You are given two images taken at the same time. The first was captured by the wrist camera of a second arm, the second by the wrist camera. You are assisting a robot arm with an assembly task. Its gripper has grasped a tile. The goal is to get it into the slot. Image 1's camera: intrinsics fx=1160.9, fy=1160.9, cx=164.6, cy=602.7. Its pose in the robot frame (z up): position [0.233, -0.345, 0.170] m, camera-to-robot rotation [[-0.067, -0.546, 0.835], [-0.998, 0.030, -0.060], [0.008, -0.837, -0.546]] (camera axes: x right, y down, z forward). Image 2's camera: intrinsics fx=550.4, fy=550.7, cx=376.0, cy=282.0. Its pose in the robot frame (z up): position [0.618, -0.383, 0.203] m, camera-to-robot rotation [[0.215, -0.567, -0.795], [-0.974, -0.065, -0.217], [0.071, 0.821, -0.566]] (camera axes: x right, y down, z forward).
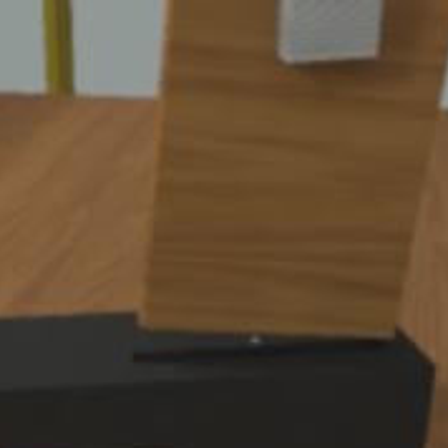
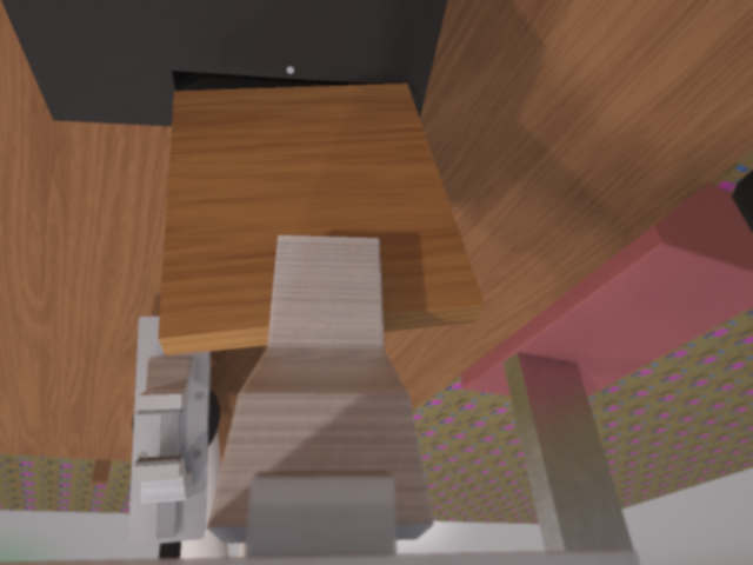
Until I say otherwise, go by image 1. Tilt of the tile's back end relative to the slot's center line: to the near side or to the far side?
Far side
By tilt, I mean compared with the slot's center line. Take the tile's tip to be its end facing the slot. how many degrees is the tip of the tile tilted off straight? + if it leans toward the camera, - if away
+3°
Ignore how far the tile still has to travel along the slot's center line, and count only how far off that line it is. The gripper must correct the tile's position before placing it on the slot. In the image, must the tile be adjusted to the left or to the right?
To the left
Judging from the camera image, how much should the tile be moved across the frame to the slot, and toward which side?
1.2 mm toward the left
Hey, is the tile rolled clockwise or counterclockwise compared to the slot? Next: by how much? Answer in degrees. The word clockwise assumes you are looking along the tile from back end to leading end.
2° counterclockwise
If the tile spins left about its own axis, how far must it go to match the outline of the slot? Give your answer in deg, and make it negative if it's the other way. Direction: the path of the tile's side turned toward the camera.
+2
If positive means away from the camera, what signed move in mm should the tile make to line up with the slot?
-1.4 mm
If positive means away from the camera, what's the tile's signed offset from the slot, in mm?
+1.4 mm
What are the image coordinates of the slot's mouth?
(261, 350)
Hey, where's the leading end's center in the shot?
(267, 330)
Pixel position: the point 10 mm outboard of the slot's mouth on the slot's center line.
(263, 312)
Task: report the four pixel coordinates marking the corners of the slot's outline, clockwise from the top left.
(131, 352), (382, 339), (390, 349), (134, 362)
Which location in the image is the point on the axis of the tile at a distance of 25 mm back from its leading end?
(282, 229)
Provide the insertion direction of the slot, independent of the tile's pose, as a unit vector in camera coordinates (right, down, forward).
[-0.01, 0.84, 0.55]
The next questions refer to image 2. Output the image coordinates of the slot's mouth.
(290, 89)
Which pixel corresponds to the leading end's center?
(295, 97)
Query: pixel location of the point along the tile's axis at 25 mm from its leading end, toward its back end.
(303, 154)
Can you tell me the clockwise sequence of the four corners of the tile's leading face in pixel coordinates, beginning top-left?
(174, 90), (407, 83), (404, 102), (179, 111)
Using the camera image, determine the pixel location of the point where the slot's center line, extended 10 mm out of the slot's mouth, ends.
(289, 110)
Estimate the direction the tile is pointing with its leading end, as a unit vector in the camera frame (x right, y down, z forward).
[-0.17, -0.80, 0.58]
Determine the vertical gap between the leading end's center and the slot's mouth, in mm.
5.0
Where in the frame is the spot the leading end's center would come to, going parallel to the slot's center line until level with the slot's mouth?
(295, 86)
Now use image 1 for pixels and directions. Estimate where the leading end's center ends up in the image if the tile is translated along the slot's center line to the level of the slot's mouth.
(266, 349)
